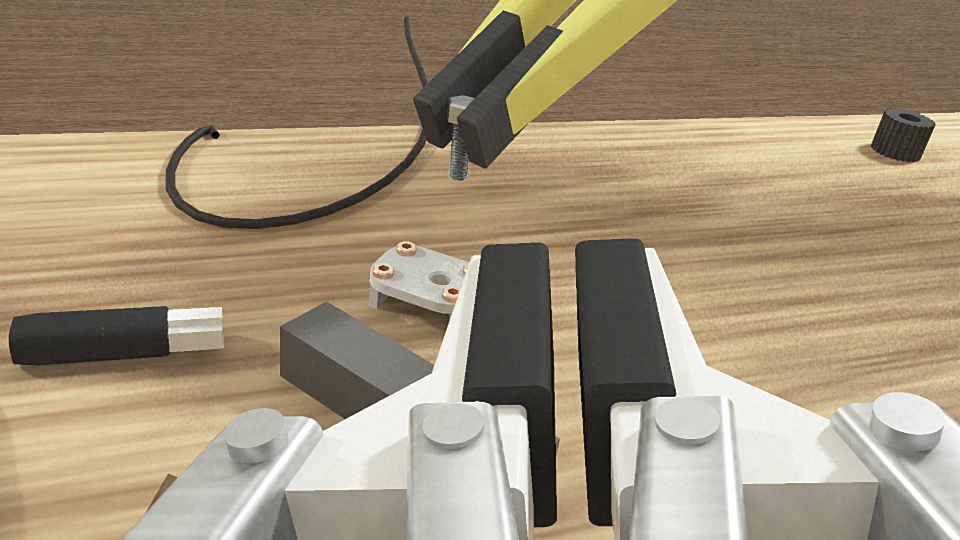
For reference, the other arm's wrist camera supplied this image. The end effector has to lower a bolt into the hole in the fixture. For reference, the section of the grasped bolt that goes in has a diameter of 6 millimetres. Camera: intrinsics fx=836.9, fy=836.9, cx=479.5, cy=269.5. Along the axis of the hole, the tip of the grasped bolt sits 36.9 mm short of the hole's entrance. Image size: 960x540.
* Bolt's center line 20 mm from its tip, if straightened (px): (465, 114)
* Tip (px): (458, 177)
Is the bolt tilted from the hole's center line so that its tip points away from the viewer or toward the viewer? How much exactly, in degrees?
Toward, 0.9°
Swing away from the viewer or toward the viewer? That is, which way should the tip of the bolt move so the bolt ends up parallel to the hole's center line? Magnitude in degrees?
Away, 0.9°
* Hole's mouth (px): (441, 277)
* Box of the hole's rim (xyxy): [430, 272, 451, 283]
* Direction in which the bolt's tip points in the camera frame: [-0.10, 0.85, 0.52]
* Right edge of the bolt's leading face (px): (467, 178)
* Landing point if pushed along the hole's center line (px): (445, 280)
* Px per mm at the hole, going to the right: 3.1
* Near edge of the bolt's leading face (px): (457, 181)
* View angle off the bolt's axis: 65.0°
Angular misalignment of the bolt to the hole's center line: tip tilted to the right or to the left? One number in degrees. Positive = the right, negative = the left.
1.3
